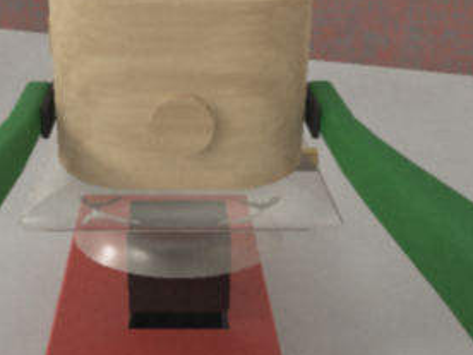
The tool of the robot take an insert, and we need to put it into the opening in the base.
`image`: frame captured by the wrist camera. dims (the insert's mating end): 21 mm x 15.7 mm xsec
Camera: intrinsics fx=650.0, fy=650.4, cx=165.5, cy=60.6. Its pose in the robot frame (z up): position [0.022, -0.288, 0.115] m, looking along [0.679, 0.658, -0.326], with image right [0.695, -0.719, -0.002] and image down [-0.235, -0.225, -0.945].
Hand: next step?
It's lined up and straight, so push it straight in.
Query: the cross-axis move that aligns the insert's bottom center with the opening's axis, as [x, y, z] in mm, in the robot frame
[0.0, 0.0, 0.0]
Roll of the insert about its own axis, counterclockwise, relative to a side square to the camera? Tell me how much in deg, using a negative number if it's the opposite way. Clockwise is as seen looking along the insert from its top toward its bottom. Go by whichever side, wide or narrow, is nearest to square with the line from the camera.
+1
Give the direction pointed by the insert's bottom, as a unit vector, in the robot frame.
[0.00, 0.00, -1.00]
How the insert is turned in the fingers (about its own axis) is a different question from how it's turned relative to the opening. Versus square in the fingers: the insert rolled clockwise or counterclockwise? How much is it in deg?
0 degrees
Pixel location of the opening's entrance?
[178, 303]
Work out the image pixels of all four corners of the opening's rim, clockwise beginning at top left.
[131, 280], [223, 280], [229, 329], [128, 329]
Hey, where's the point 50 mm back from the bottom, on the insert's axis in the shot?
[179, 76]
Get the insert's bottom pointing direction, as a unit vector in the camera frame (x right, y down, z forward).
[0.00, 0.95, 0.33]
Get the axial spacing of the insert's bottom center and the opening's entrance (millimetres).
4.0 mm
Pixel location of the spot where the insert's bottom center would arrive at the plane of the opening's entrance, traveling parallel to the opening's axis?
[178, 303]
